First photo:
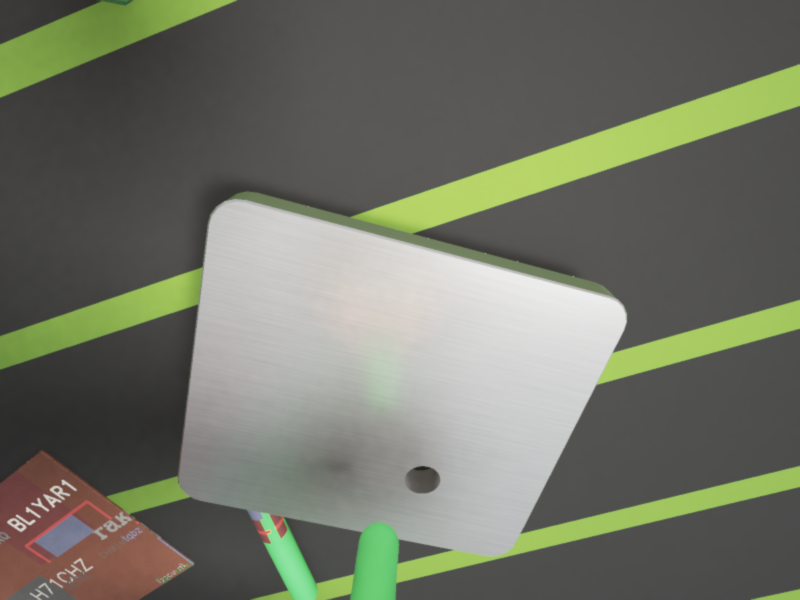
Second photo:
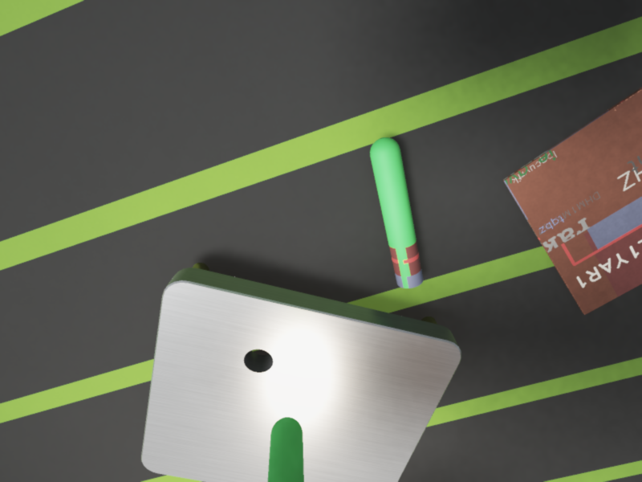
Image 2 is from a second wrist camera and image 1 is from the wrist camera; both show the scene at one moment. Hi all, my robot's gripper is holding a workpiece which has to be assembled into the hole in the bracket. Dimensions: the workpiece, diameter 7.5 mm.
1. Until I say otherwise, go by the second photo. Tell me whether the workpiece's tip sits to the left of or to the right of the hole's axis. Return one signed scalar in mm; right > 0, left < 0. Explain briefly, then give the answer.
Tip at [287, 421], hole at [258, 361]
Gap along the axis ≈ 16.9 mm
Pushed straight in, it lands at [291, 372]
Its miss has a component of 34.3 px right
Scale that way ≈ 3.57 px/mm
Offset = 34.3 / 3.57 = 9.6 mm
Answer: +9.6

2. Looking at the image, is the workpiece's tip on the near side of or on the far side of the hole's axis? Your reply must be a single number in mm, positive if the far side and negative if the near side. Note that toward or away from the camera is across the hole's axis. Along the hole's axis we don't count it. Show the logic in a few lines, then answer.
The second photo: tip at [287, 421], hole at [258, 361]
The first photo: tip at [380, 528], hole at [422, 480]
Let g be the gap along the axis, d the offset away from the second photo's camera, and s the offset to the right in the second photo
s ≈ 9.6 mm
In the second photo it looks 12.6 mm out along the axis: 0.66 g + 0.75 d - 0.05 s = 12.6
In the first photo it looks 8.3 mm out along the axis: 0.69 g - 0.7 d - 0.17 s = 8.3
Solving: g = 17.0 mm, d = 2.5 mm
Answer: +2.5

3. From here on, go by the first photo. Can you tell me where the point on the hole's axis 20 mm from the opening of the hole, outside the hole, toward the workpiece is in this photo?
[427, 556]

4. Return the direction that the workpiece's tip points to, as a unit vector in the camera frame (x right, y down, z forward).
[0.05, -0.39, 0.92]

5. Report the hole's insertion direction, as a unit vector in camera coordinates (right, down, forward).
[0.00, -0.40, 0.92]

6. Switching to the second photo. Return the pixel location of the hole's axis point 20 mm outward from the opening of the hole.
[246, 419]

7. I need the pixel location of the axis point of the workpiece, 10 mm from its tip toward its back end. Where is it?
[286, 458]

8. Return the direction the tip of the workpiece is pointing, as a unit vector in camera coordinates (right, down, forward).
[-0.06, -0.39, 0.92]

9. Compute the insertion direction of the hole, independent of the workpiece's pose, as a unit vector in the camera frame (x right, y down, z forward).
[0.00, -0.40, 0.92]

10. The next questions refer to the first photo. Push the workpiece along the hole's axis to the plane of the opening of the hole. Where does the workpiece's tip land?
[382, 466]

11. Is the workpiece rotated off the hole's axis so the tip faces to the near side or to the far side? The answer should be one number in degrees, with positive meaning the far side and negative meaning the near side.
0
